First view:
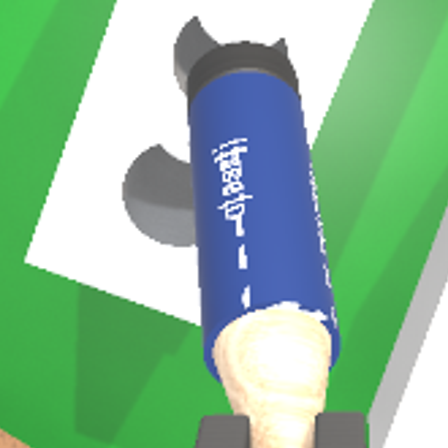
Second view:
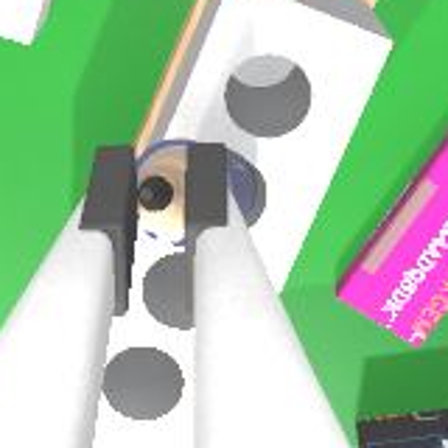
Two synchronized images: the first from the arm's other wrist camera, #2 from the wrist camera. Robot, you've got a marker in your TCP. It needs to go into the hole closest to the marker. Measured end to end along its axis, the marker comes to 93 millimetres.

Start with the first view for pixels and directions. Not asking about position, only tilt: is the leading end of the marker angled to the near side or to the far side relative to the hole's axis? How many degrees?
18° to the near side

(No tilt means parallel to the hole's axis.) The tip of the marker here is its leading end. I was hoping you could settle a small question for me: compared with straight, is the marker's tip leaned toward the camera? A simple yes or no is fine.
Yes

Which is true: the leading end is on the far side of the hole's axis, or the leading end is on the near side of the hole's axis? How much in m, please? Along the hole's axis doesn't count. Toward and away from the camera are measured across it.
0.0023 m to the far side

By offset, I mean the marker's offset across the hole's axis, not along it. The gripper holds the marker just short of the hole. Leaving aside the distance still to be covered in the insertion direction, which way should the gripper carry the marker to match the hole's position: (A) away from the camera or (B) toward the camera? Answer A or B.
B

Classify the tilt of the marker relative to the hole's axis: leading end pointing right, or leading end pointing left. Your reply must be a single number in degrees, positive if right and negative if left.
-11

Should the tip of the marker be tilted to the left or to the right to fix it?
The tip should be tilted to the right.
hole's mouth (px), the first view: (230, 62)
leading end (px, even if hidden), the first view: (241, 84)
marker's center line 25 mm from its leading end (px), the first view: (253, 182)
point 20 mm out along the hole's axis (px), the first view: (222, 98)
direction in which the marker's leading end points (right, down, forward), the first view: [-0.11, -0.67, 0.73]
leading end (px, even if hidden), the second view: (216, 188)
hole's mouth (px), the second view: (224, 195)
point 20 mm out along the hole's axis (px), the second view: (226, 229)
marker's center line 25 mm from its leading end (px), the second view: (202, 189)
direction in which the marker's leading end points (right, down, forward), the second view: [0.13, 0.15, 0.98]
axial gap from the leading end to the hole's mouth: 0.0031 m
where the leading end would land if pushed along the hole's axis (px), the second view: (216, 183)
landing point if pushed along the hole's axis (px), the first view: (243, 78)

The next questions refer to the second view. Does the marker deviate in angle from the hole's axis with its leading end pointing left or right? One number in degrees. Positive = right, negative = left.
+6

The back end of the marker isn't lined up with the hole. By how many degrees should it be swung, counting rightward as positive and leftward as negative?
+6°

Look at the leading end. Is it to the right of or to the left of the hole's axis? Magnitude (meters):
0.0019 m left

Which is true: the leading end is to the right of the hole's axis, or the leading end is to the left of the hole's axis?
left
